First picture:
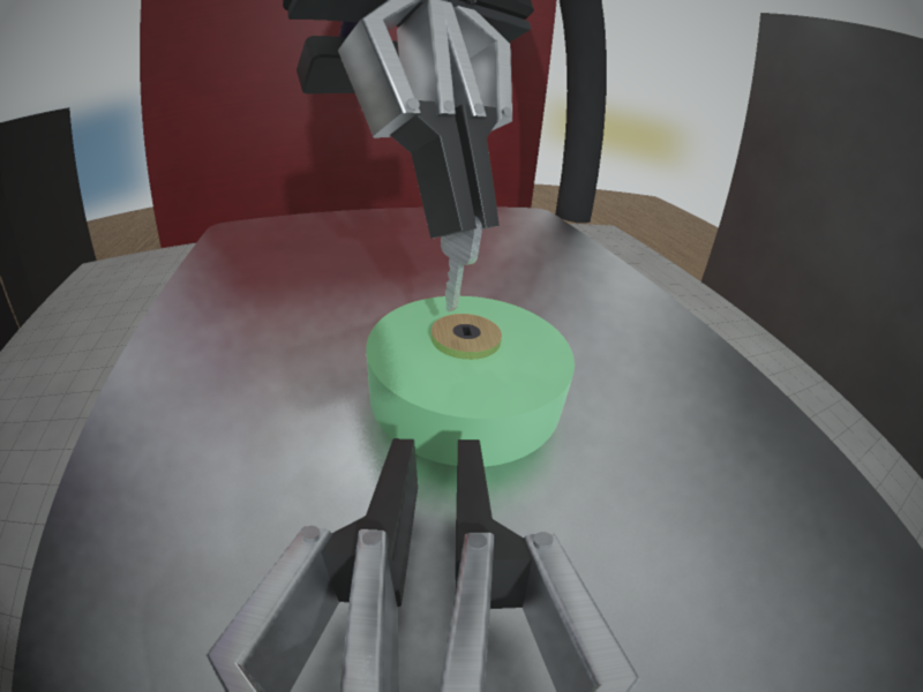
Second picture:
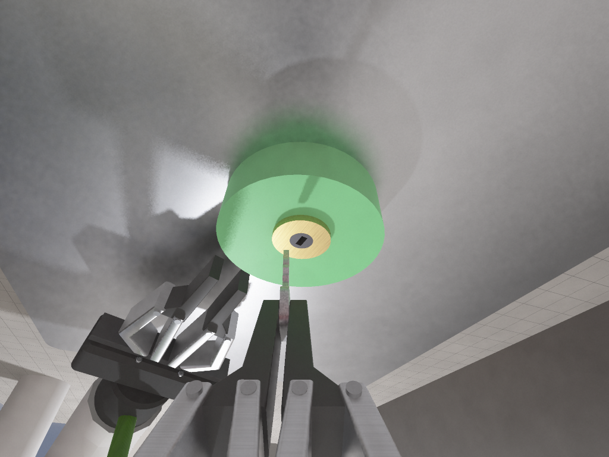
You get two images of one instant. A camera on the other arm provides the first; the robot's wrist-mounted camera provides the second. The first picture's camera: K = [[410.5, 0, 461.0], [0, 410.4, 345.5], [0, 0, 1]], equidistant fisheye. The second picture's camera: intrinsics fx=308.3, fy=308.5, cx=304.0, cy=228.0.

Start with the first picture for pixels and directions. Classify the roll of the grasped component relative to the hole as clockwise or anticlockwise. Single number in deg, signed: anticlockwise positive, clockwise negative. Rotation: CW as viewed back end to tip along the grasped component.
30
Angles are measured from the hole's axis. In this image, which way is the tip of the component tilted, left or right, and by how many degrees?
Left, 3 degrees
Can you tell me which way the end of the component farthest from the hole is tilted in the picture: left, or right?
Right
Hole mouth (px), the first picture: (466, 331)
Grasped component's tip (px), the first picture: (449, 310)
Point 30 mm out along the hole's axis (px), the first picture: (473, 270)
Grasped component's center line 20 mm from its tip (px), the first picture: (455, 268)
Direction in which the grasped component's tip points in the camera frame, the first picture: [-0.14, 0.82, 0.55]
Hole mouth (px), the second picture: (301, 241)
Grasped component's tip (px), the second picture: (286, 251)
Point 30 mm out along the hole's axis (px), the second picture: (299, 289)
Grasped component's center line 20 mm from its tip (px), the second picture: (285, 285)
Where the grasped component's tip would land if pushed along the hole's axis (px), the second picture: (287, 235)
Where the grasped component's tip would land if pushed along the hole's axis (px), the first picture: (448, 331)
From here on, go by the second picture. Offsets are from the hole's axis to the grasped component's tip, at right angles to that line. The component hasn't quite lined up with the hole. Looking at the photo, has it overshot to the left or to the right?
It has overshot to the left.
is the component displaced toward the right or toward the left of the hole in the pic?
toward the left
